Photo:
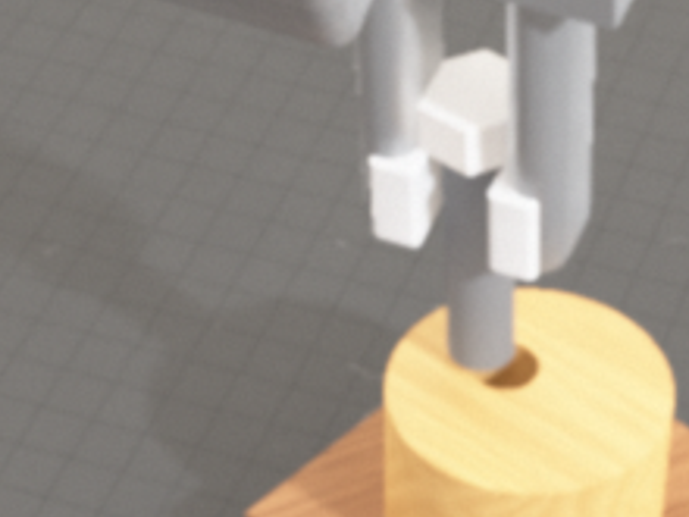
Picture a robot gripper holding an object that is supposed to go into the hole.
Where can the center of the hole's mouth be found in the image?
(504, 365)

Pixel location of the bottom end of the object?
(481, 346)

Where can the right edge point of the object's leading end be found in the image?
(515, 347)

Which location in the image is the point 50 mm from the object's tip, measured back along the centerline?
(477, 156)

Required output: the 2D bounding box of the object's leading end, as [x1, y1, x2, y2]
[447, 322, 515, 371]

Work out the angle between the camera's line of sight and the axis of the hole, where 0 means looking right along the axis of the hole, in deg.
45.4°

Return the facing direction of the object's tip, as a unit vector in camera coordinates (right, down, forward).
[0.02, 0.69, 0.73]

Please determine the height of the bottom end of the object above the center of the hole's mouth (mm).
2.8 mm

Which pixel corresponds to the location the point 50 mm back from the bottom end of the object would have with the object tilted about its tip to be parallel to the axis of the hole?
(489, 152)

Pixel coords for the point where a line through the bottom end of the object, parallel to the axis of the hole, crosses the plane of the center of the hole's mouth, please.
(480, 357)

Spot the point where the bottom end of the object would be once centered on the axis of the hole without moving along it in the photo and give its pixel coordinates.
(505, 355)

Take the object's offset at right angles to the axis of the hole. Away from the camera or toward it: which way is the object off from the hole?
away

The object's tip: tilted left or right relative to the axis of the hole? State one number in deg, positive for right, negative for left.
2.3

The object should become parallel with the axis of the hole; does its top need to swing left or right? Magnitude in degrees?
Right, 2.3°

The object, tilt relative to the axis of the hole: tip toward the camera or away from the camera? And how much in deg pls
Away, 1.4°
